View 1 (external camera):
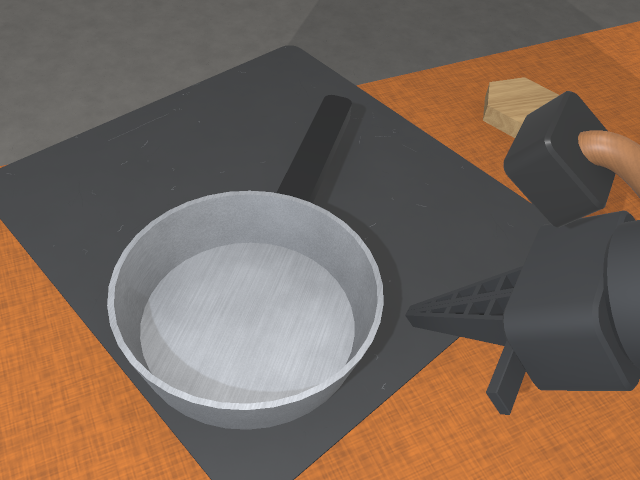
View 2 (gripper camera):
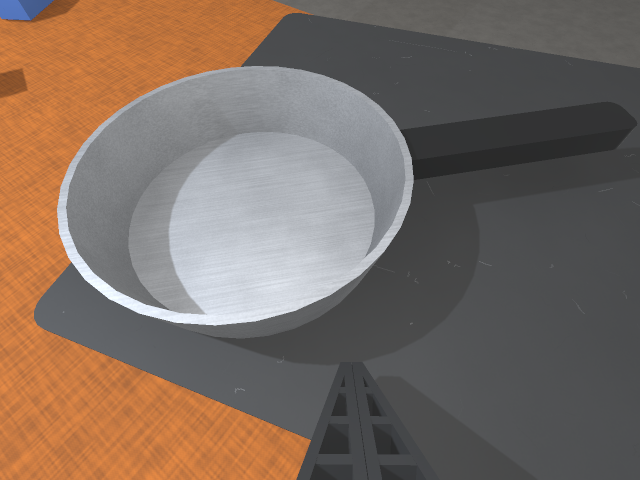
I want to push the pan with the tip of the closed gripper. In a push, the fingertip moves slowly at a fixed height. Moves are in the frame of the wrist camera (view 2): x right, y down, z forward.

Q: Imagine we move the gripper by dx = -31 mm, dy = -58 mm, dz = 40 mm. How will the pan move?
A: It slides along with almost no turn.

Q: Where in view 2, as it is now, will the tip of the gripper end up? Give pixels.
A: [280, 224]

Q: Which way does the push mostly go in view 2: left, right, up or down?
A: up
